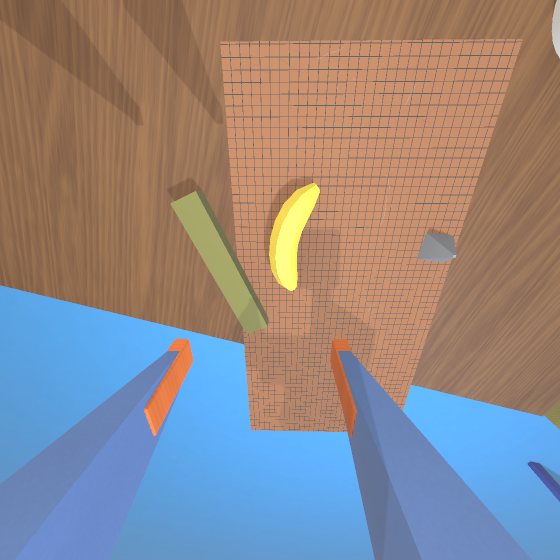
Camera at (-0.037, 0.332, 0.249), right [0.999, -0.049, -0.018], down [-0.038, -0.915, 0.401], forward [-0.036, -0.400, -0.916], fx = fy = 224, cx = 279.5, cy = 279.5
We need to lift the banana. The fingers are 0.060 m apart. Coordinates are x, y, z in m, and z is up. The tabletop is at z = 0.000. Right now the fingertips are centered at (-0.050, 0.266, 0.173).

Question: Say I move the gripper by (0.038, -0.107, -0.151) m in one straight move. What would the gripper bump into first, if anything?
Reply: Nothing

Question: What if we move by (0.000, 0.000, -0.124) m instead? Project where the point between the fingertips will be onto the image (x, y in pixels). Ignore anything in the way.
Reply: (273, 259)

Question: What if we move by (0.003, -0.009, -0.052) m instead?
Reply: (274, 305)
